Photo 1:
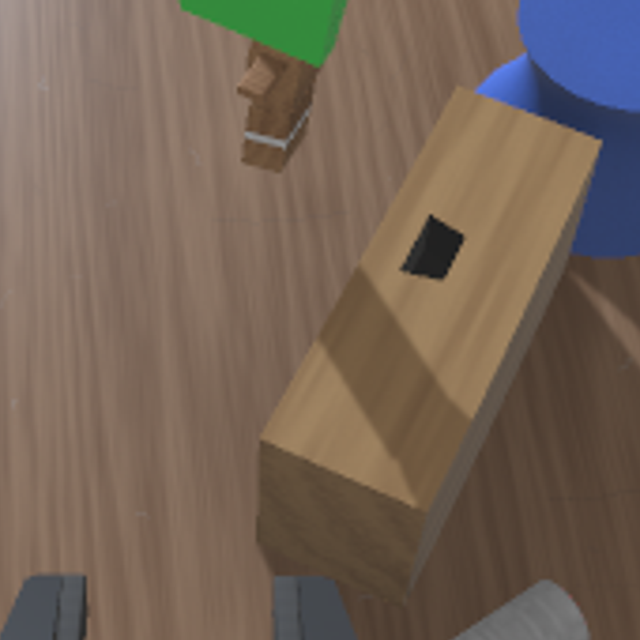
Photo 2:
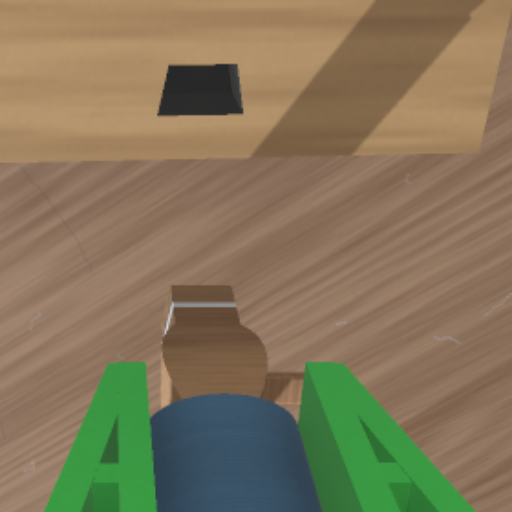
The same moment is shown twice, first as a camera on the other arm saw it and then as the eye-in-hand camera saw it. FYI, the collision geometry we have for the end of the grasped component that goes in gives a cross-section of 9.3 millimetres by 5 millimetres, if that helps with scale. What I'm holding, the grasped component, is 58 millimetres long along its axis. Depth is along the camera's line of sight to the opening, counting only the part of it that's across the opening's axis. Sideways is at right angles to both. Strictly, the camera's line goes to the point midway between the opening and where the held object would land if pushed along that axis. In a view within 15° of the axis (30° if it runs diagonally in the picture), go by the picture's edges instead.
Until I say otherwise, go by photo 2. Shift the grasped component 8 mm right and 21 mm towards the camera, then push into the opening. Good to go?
Not yet. Tilt the grasped component's tail end 3 deg right and 5 deg away from the camera, pivoting on its leading end. Then make that move, and guide it straight in.
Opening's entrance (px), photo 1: [434, 250]
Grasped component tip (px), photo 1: [275, 147]
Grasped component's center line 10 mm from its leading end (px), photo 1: [284, 94]
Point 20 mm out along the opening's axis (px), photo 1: [452, 152]
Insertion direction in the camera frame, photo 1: [0.02, 0.59, 0.81]
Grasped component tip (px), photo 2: [199, 304]
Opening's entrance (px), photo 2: [201, 90]
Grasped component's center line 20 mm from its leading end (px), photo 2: [213, 385]
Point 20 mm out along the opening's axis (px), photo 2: [231, 156]
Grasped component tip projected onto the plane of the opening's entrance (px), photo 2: [191, 274]
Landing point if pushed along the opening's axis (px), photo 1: [274, 185]

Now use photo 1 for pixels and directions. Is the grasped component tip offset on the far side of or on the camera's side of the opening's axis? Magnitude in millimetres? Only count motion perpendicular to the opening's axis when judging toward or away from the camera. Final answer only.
8 mm to the far side

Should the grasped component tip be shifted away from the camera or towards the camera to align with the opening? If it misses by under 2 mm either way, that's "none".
Towards
